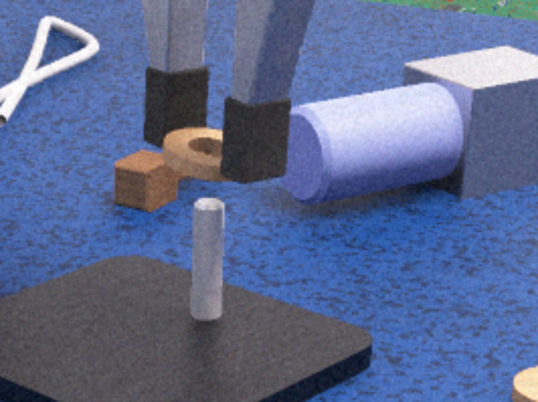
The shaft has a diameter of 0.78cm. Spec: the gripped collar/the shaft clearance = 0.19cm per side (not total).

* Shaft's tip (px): (209, 201)
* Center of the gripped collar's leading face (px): (208, 162)
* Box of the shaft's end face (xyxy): [197, 197, 221, 205]
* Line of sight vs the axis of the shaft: 71 degrees
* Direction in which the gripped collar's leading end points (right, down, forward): [-0.11, 0.79, 0.60]
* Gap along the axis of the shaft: 10.3 mm
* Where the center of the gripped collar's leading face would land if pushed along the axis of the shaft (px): (207, 203)
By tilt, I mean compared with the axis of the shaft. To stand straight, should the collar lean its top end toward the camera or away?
away
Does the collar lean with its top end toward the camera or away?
toward
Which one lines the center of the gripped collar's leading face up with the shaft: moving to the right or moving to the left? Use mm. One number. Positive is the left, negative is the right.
-0.5
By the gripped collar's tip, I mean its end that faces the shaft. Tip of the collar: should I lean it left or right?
Right.
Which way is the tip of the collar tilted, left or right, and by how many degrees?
Left, 8 degrees
